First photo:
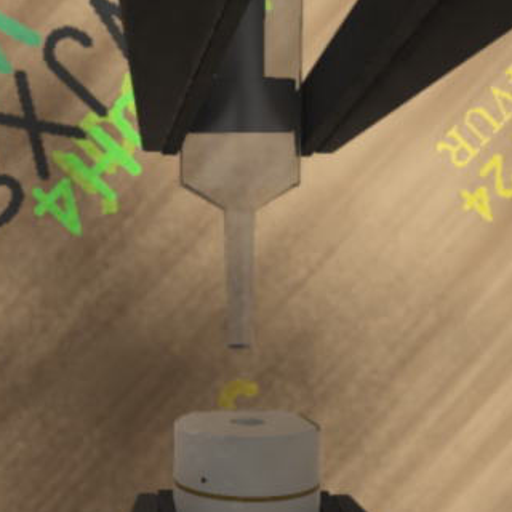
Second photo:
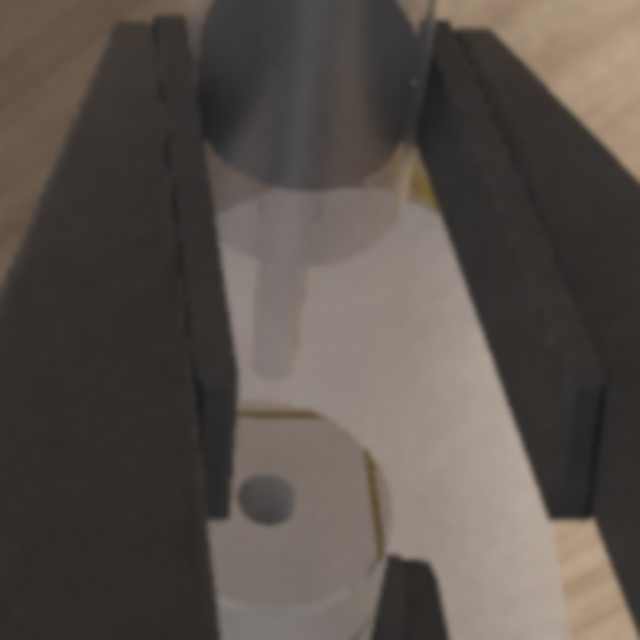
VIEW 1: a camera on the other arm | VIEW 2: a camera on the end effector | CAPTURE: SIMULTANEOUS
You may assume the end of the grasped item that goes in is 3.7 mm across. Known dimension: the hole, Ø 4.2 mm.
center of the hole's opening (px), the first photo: [247, 421]
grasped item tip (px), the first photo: [239, 346]
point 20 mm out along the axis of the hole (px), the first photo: [250, 252]
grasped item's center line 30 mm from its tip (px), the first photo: [240, 93]
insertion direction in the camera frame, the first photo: [0.00, 0.99, 0.14]
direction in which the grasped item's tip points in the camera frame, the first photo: [0.01, 0.98, 0.20]
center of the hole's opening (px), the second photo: [267, 499]
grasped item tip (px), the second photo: [273, 362]
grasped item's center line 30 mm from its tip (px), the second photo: [307, 57]
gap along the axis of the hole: 0.0084 m
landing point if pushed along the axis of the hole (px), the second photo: [262, 440]
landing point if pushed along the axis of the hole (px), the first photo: [238, 413]
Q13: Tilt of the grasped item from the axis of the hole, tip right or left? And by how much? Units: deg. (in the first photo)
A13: right, 1°
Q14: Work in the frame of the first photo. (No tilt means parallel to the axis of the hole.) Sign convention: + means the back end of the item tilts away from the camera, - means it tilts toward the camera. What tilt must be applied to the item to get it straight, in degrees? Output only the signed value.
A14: +4
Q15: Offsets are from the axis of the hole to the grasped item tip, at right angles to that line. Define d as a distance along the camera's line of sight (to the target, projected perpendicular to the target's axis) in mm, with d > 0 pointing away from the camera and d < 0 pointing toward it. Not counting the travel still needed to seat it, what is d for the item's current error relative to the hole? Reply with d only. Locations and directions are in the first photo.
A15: 4.7
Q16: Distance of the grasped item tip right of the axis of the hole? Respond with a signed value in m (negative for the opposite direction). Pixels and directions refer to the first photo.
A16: -0.0011
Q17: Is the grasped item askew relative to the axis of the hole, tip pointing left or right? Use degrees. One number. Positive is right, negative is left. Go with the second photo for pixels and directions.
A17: 1
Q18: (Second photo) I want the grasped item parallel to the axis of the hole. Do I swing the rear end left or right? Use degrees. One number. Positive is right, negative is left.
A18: 1
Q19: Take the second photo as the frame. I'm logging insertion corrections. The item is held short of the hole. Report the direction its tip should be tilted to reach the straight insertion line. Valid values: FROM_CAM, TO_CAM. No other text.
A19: TO_CAM
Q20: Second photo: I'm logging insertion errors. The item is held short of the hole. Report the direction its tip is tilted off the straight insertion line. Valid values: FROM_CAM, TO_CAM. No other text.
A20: FROM_CAM
